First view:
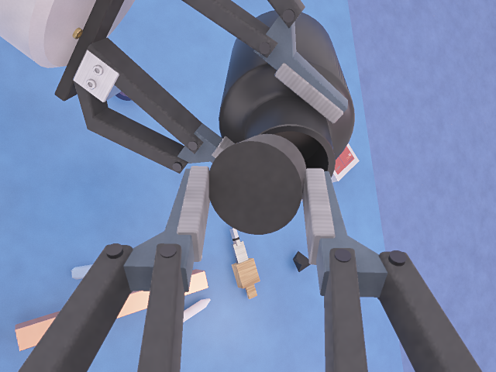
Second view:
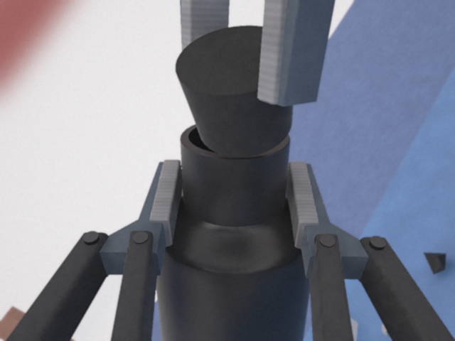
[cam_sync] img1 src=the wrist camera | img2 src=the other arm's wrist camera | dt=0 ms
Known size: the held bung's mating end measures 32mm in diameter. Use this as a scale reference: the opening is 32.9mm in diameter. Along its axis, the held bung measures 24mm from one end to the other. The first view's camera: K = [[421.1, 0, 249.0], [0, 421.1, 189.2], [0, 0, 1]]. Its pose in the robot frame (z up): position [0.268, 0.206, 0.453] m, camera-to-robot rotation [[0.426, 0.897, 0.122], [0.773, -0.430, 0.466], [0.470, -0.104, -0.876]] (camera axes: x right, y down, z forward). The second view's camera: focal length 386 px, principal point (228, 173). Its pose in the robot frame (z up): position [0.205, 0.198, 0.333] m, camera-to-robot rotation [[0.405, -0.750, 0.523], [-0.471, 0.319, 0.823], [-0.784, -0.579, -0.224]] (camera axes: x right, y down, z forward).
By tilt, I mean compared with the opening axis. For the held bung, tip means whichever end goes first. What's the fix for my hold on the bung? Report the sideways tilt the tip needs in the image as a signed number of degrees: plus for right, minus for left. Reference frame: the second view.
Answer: -8°

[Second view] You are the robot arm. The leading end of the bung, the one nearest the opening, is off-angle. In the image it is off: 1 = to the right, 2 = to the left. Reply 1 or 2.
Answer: 1

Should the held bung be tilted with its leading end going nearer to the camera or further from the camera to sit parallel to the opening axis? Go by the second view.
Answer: nearer

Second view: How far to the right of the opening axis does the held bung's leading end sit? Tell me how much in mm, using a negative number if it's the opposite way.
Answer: +3.2

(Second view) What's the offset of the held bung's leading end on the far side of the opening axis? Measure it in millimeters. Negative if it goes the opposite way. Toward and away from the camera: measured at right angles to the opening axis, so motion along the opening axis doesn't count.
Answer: -8.1

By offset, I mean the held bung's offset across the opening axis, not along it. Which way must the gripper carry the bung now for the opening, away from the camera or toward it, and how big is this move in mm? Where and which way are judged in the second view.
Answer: Away from the camera, 8.1 mm.

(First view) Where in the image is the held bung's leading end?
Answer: (268, 171)

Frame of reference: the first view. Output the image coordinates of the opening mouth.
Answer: (288, 165)

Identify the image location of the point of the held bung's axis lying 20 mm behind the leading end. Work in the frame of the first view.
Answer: (256, 185)

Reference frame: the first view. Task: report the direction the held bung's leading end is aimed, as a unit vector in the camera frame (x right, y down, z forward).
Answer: [0.26, -0.29, 0.92]

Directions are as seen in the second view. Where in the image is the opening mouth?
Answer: (235, 135)

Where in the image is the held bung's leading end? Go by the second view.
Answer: (244, 122)

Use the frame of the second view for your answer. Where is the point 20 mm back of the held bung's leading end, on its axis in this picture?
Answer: (236, 70)

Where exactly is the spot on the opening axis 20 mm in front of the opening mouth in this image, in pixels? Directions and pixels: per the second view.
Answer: (235, 78)

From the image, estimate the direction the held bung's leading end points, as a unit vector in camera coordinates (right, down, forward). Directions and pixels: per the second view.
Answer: [0.15, 0.65, 0.74]

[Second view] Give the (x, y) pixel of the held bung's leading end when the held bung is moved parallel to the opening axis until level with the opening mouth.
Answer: (244, 144)

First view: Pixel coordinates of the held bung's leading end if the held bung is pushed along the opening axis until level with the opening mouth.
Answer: (268, 161)
